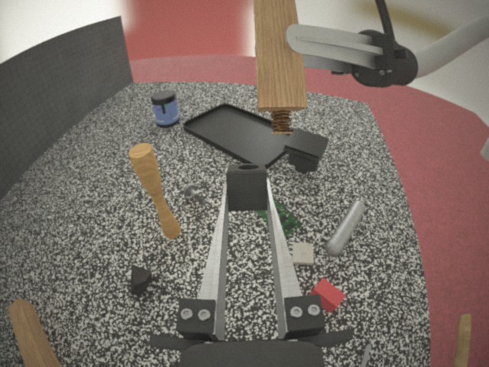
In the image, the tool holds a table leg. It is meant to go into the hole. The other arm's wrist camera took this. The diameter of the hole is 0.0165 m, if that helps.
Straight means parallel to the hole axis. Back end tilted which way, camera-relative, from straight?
Away from the camera.
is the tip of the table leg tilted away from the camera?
no
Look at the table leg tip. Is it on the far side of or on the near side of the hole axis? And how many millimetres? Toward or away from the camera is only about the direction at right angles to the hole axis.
Unclear from this view: somewhere between 15.0 mm to the near side and 2.0 mm to the near side. I'd look again from closer, or from another side.
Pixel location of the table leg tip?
(281, 133)
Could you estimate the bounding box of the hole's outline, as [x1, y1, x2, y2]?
[238, 164, 259, 169]
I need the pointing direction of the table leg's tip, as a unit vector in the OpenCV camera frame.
[0.04, 0.98, 0.22]
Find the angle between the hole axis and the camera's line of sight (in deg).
76 degrees
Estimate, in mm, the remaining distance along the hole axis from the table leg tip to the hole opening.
26.0 mm
